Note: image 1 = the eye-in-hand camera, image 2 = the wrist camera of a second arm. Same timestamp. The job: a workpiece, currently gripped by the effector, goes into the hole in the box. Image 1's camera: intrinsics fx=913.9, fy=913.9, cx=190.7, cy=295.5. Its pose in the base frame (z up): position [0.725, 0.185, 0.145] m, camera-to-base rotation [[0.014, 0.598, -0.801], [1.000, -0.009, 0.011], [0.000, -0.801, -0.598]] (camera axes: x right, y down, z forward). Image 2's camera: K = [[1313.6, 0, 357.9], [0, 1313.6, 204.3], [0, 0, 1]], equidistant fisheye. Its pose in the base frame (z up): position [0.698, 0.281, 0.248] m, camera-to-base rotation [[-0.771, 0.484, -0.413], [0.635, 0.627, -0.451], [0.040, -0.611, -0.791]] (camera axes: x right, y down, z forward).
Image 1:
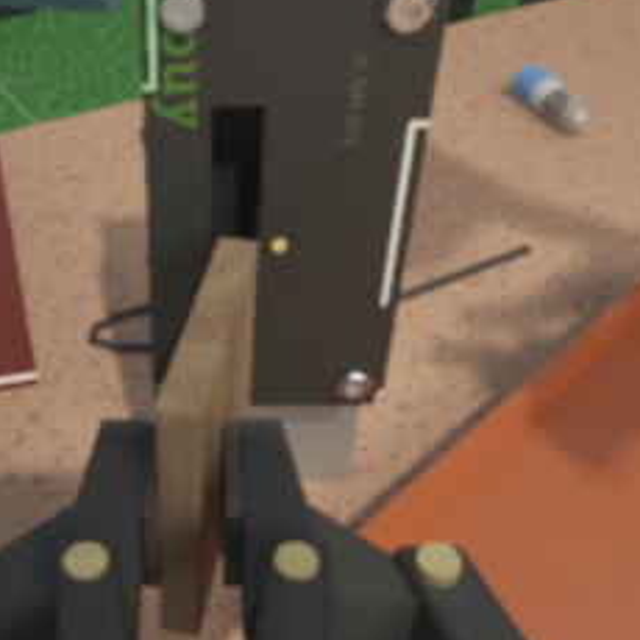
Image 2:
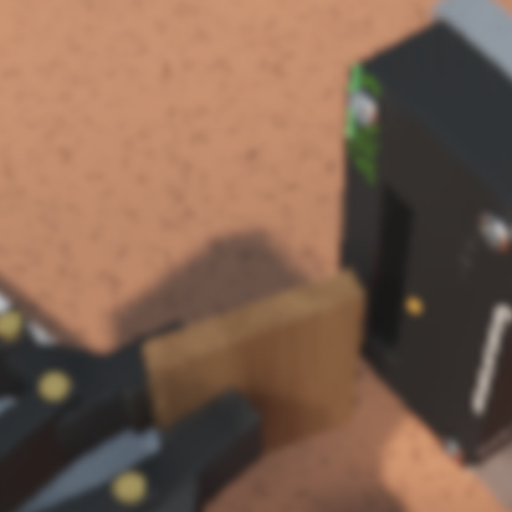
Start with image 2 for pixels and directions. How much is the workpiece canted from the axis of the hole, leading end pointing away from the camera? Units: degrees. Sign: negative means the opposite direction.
-6

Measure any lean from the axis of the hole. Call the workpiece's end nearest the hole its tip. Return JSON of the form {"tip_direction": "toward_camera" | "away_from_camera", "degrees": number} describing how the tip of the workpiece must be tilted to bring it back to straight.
{"tip_direction": "away_from_camera", "degrees": 6}

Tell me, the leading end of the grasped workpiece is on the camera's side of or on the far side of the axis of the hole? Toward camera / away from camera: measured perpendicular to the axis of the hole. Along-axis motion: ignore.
Far side

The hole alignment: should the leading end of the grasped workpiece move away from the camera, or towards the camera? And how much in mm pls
14.1 mm towards

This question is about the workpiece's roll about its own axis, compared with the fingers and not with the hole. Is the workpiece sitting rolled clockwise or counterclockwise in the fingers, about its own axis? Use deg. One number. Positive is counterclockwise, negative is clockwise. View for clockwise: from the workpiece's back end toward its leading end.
0

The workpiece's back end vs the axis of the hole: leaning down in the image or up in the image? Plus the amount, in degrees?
12 degrees up

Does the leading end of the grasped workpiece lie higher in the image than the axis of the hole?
No

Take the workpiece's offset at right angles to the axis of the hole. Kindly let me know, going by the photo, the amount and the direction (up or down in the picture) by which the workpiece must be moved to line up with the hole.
Up, 6.9 mm
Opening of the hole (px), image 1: [234, 244]
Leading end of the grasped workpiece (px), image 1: [234, 354]
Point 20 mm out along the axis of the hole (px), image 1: [239, 327]
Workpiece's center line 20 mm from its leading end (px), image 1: [206, 446]
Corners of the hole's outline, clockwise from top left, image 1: [212, 108], [264, 108], [251, 356], [208, 356]
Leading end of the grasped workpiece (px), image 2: [352, 350]
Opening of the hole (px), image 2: [388, 277]
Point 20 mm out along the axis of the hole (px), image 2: [292, 339]
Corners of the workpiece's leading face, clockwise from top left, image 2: [350, 268], [364, 294], [353, 420], [341, 397]
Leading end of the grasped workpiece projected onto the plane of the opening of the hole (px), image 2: [384, 328]
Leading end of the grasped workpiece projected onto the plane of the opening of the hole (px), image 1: [232, 325]
